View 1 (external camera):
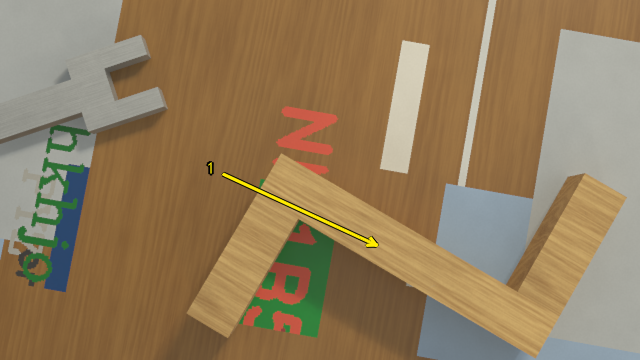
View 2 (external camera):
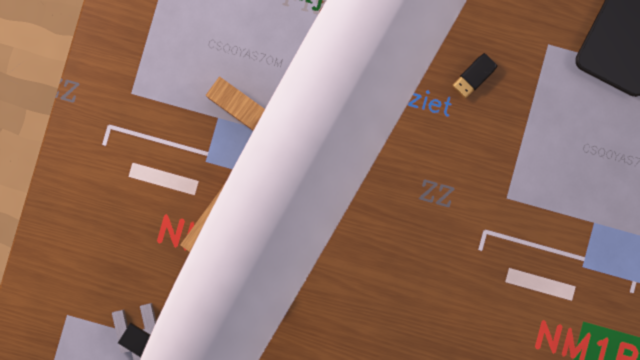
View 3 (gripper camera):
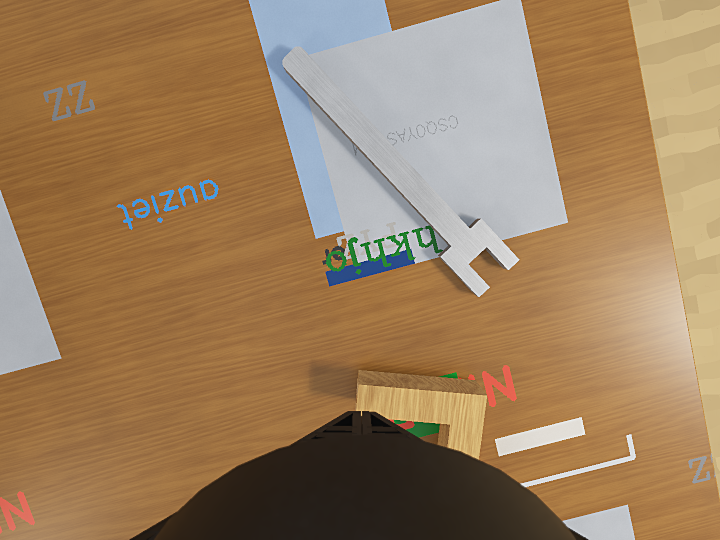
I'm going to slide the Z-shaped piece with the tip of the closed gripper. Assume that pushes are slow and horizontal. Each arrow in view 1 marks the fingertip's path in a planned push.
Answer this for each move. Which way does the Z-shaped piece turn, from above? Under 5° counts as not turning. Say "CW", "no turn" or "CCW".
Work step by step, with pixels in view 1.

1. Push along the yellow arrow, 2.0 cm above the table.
Center of mass: [404, 254]
Path: [223, 174] to [376, 245]
Looking along the push, its line passes 0.2 cm right of the center of mass.
That leaves almost no lever to turn it.
Answer: no turn
